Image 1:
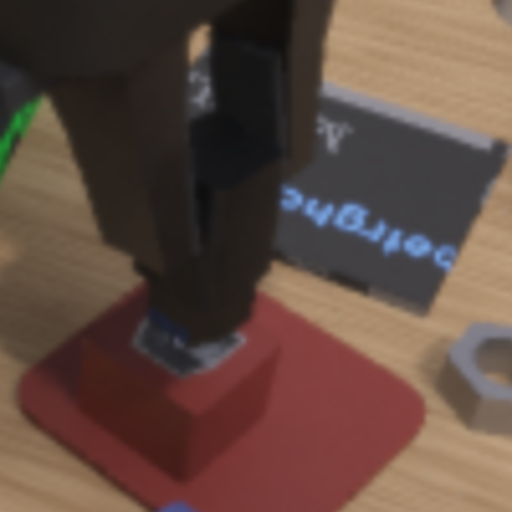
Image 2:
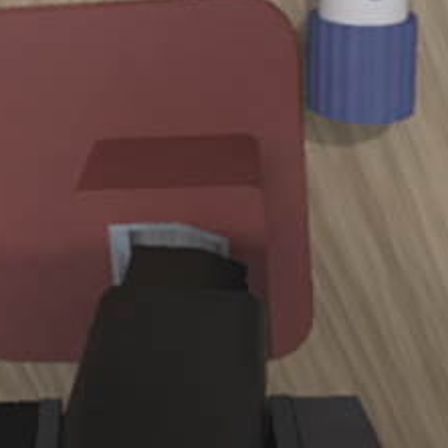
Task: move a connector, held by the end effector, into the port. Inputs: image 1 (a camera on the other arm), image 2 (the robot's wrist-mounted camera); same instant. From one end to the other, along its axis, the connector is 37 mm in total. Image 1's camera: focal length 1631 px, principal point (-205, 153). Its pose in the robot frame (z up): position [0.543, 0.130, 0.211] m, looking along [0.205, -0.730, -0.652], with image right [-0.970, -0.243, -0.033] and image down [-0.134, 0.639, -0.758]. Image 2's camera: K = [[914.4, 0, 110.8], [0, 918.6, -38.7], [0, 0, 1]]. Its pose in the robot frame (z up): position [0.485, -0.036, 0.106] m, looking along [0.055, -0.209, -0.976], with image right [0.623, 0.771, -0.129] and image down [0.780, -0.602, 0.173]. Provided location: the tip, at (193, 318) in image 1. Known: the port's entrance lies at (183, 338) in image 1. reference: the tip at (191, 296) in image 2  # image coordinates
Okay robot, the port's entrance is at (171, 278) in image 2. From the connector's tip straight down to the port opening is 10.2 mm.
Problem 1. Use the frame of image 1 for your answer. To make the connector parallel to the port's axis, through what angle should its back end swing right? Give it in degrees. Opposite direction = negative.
2

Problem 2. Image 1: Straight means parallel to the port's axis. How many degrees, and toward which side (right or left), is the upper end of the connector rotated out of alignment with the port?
2° to the left

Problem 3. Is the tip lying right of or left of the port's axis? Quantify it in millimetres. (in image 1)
Right, 1.0 mm

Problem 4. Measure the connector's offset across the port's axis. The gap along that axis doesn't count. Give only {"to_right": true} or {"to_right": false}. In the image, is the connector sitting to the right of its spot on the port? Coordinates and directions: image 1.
{"to_right": true}
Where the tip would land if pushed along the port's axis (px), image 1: (186, 357)
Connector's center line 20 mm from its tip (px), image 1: (205, 229)
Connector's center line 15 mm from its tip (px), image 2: (179, 377)

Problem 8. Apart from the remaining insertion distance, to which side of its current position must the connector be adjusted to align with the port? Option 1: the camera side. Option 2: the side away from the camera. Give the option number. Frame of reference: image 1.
2
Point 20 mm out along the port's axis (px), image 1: (198, 259)
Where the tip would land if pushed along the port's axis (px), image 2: (194, 256)

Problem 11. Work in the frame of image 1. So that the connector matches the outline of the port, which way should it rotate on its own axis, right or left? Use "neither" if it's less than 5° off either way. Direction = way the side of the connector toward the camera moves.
neither

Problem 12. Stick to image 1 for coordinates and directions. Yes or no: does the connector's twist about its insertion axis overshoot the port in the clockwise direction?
Yes
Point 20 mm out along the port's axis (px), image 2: (160, 367)

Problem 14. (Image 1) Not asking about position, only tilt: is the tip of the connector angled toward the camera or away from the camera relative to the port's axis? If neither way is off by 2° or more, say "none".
Toward

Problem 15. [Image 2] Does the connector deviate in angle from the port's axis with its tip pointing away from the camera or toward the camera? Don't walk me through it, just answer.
Toward
